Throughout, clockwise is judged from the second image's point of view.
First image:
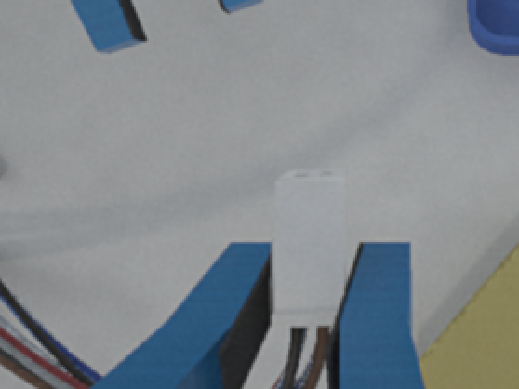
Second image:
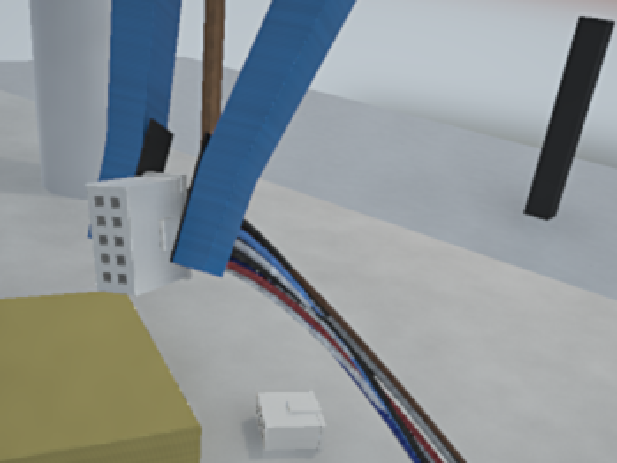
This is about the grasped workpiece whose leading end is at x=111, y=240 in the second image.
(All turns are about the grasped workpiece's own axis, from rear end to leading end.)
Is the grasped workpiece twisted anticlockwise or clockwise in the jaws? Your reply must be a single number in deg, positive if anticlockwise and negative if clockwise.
9
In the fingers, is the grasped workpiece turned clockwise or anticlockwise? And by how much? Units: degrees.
9° anticlockwise
